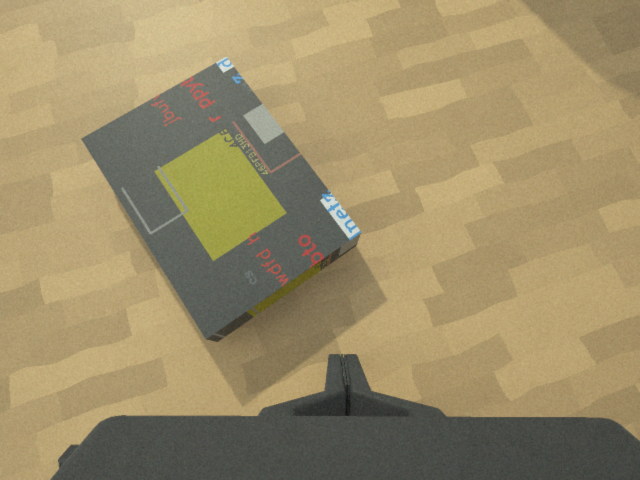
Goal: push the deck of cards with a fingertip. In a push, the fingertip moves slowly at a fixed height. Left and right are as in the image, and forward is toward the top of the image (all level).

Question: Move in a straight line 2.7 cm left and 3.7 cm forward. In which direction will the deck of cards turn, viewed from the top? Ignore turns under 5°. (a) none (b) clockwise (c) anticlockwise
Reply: a
